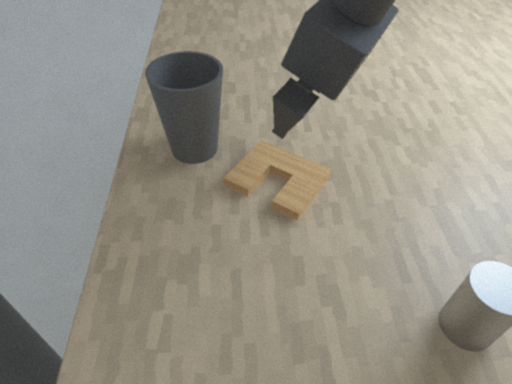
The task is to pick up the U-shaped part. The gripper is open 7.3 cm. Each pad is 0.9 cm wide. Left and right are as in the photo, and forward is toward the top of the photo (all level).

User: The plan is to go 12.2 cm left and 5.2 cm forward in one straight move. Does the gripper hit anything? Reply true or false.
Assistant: true
